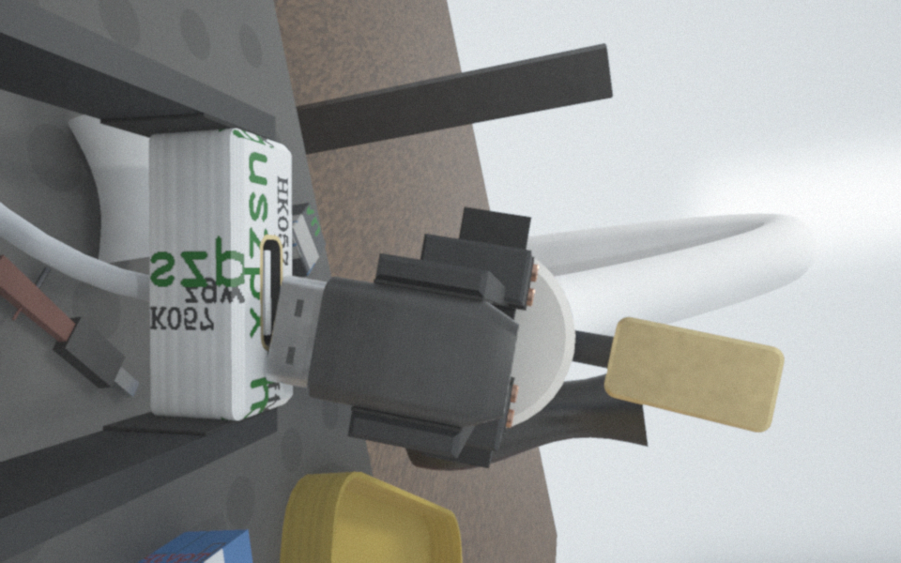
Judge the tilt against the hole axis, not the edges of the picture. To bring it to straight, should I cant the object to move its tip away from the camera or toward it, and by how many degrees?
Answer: Tip away from the camera, 9°
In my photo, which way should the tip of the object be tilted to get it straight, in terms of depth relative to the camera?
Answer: Away from the camera
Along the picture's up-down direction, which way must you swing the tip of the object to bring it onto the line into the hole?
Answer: Downward
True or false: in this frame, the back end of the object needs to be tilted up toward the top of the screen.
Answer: True
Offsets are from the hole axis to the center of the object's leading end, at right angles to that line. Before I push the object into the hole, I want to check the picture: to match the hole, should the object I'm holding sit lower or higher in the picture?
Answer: higher
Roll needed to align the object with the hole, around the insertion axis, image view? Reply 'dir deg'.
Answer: ccw 4
